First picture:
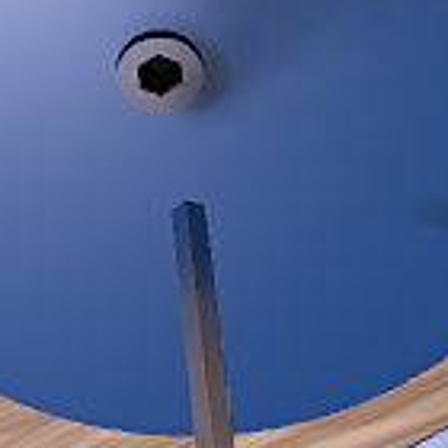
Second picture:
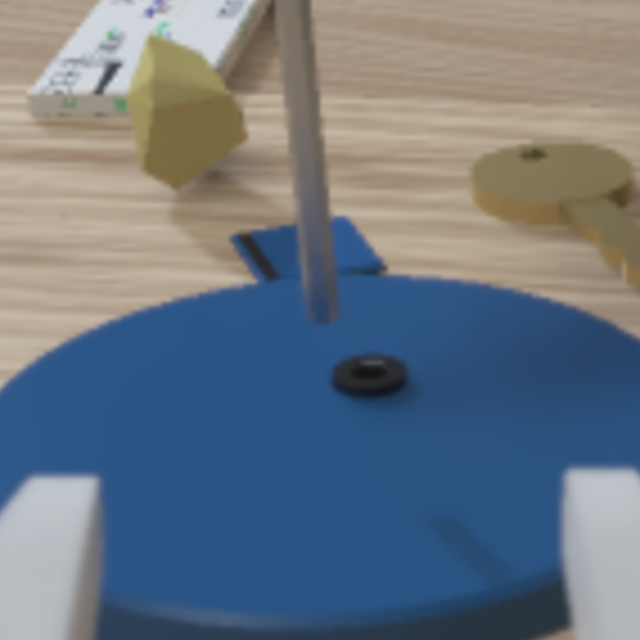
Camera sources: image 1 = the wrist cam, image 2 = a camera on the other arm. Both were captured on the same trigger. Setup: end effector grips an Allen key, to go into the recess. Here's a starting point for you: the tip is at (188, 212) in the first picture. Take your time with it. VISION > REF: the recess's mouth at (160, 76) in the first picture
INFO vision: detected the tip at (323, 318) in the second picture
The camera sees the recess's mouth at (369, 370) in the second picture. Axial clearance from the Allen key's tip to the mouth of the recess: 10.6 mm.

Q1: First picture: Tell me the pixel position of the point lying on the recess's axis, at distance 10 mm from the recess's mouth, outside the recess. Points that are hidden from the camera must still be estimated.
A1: (161, 132)
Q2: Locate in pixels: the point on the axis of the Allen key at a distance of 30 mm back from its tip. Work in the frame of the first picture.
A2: (215, 440)
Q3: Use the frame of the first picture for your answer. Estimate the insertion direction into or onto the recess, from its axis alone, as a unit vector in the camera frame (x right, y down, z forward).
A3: [-0.04, -0.67, 0.74]
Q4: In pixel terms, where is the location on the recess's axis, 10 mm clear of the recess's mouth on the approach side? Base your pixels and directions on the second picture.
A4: (364, 290)
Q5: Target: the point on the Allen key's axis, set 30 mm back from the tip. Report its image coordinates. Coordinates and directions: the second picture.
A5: (298, 68)
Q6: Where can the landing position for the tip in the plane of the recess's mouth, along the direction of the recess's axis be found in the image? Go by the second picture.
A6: (328, 405)
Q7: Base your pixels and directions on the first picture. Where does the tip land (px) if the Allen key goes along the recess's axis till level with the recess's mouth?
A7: (186, 151)
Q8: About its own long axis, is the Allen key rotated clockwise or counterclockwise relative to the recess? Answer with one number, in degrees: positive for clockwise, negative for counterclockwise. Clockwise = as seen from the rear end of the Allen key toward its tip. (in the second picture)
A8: -5
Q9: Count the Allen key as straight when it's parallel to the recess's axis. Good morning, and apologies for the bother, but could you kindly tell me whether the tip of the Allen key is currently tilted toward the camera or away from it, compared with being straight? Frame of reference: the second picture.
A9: Away
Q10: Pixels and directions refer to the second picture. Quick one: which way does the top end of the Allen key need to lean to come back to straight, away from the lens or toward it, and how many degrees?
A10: Away from the lens, 6°
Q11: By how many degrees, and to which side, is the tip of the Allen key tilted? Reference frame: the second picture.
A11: 2° to the right
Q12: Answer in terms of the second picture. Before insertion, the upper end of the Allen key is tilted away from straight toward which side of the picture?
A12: Left
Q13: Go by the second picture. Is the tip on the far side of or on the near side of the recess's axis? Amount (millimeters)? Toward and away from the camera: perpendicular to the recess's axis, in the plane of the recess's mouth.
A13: Near side, 8.0 mm
